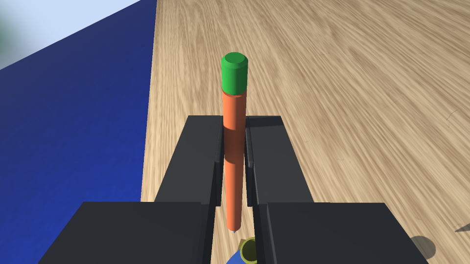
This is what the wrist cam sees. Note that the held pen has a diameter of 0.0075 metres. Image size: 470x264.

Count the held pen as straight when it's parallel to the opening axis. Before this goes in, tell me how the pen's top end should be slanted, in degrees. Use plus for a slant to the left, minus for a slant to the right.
+21.7°
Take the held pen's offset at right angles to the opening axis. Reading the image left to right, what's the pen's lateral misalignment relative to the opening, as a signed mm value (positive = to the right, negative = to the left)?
-3.0 mm
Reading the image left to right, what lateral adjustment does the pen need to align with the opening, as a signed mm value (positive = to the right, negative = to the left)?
+3.0 mm
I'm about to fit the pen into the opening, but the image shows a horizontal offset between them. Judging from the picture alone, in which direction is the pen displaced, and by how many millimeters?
Left, 3.0 mm.
